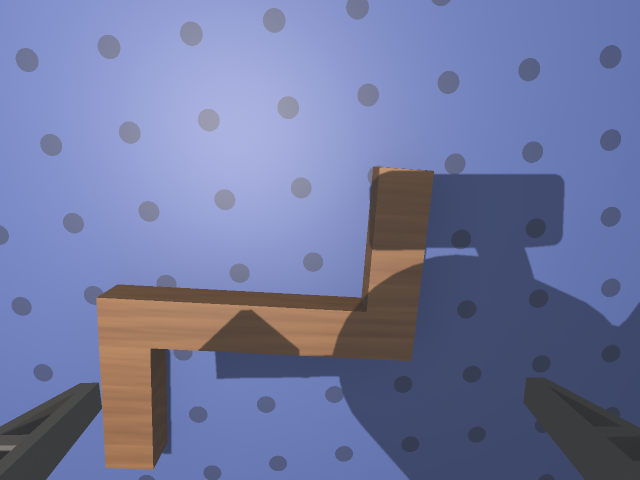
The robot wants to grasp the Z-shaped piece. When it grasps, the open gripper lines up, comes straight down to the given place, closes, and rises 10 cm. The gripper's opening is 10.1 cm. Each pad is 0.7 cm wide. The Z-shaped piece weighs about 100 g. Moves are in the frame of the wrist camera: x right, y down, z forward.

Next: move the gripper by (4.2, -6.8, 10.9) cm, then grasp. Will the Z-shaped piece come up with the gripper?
Yes

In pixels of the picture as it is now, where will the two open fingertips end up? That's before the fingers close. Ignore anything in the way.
(300, 179) and (494, 178)

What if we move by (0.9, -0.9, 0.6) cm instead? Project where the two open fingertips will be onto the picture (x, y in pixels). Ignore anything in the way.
(147, 349) and (546, 345)

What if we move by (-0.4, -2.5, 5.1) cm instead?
(169, 272) and (442, 270)
